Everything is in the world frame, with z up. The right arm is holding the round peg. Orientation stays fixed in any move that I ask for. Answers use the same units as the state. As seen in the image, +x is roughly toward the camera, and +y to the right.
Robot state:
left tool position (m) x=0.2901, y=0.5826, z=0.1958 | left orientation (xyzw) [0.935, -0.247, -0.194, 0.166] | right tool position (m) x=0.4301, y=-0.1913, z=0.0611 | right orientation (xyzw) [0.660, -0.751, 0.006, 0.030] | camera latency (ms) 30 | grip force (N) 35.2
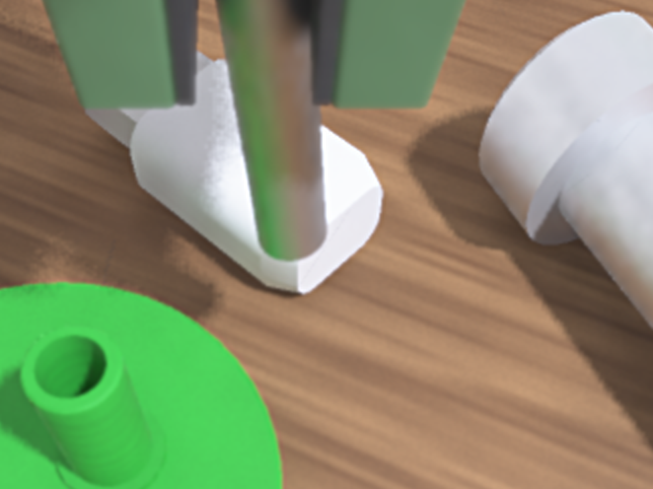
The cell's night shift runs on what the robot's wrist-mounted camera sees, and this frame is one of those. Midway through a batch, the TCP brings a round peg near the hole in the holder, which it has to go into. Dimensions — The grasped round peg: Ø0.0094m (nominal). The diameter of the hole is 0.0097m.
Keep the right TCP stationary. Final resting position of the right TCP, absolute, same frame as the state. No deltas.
x=0.4301, y=-0.1913, z=0.0611
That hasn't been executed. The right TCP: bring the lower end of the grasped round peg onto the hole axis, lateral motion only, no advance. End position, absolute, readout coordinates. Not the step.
x=0.4446, y=-0.2226, z=0.0611
